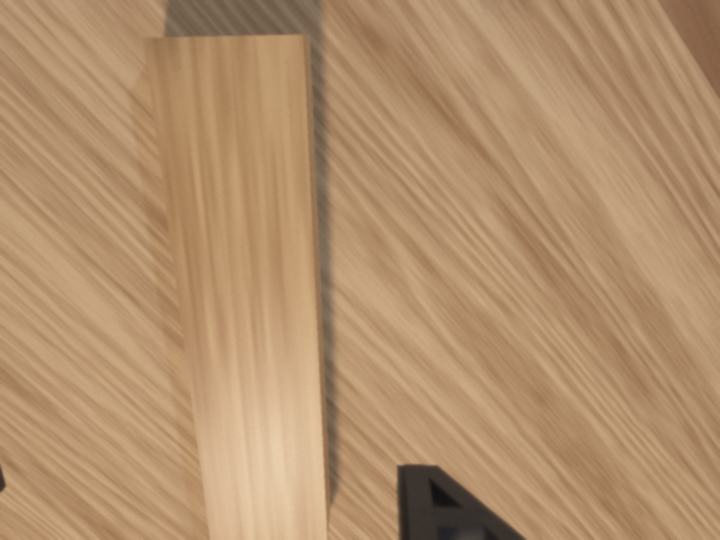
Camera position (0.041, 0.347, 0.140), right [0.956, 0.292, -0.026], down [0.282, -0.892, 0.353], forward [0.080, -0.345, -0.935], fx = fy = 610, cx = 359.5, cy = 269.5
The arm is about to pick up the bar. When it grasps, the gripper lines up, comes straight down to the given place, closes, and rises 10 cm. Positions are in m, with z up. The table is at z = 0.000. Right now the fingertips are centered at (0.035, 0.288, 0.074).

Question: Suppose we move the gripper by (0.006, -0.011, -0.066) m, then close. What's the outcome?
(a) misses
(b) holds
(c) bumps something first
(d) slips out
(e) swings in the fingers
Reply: b

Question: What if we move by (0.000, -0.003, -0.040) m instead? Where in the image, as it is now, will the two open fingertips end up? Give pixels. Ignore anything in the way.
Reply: (118, 348) and (386, 350)

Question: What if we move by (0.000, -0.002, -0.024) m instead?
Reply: (81, 391) and (388, 394)

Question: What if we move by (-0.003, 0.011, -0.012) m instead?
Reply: (37, 353) and (398, 355)

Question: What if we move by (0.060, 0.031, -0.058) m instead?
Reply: (451, 249) and (702, 249)

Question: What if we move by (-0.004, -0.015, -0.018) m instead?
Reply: (30, 467) and (341, 470)
